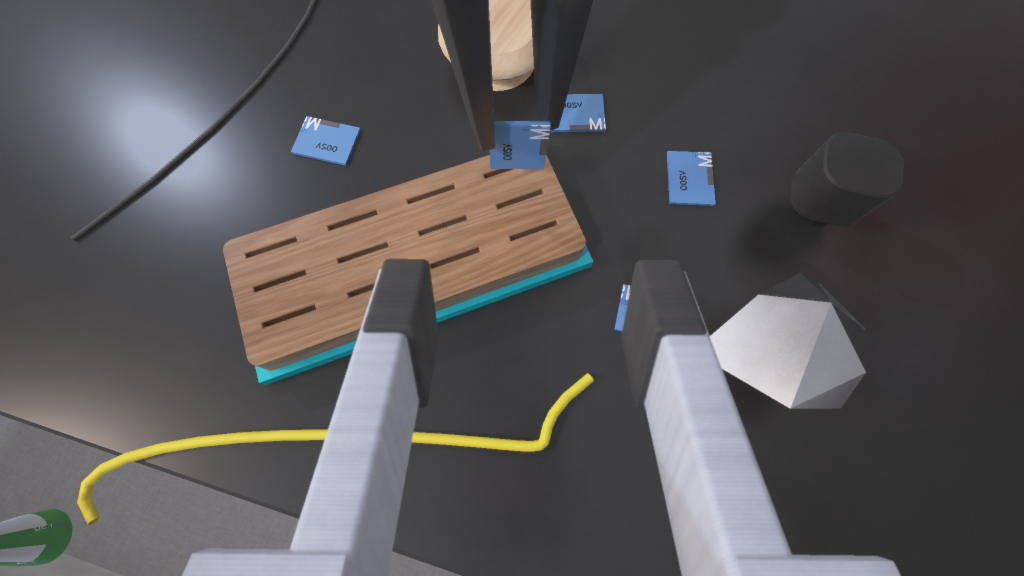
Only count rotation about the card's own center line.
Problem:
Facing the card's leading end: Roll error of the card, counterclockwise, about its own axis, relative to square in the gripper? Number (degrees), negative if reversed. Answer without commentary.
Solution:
21
